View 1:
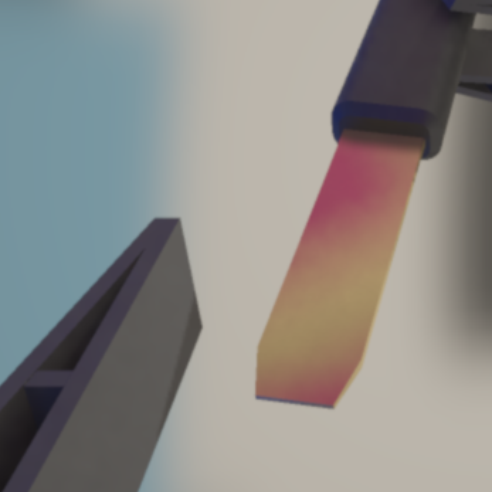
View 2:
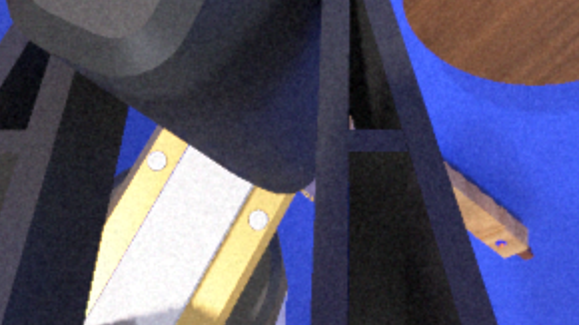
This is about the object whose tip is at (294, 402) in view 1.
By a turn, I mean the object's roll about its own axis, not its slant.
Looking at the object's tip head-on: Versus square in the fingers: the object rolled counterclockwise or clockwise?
Counterclockwise
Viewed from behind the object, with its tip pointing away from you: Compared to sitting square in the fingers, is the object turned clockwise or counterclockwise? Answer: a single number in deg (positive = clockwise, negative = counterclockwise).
25
